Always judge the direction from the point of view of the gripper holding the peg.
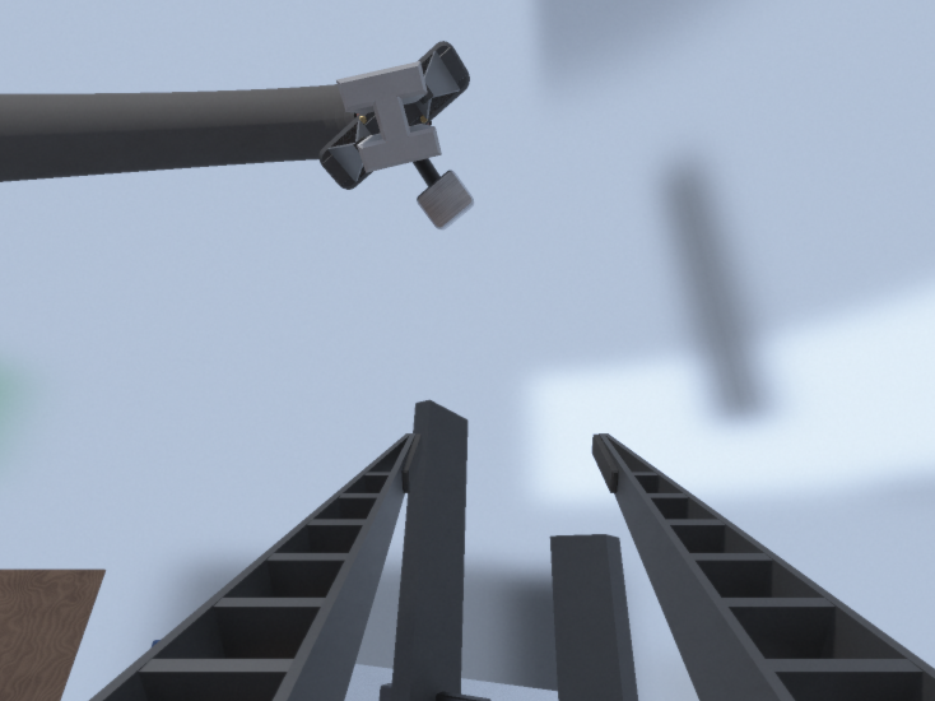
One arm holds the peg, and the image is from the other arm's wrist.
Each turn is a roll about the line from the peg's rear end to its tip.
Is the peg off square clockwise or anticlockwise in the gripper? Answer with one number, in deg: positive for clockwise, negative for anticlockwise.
-25
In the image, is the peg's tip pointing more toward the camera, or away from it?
toward
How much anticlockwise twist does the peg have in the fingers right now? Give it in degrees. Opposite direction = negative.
25
